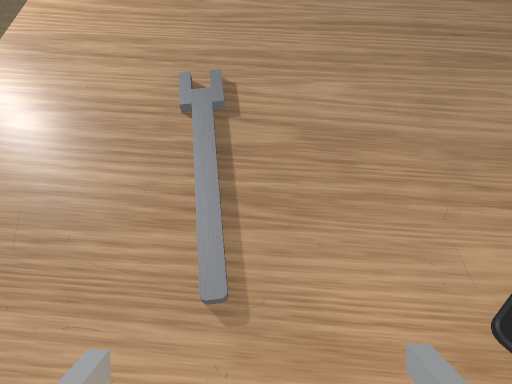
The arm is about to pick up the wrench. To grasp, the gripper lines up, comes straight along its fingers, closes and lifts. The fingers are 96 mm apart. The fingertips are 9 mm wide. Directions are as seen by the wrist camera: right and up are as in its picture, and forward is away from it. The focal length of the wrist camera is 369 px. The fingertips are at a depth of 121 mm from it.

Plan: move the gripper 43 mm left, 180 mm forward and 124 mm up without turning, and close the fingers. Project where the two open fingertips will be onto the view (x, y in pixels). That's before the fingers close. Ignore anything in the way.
[144, 107] and [262, 105]

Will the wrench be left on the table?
Yes.

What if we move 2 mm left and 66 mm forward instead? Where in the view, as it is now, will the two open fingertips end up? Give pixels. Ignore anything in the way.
[158, 301] and [347, 297]

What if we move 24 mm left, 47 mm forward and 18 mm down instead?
[100, 352] and [311, 348]

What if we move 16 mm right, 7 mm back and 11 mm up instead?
[156, 336] and [466, 330]
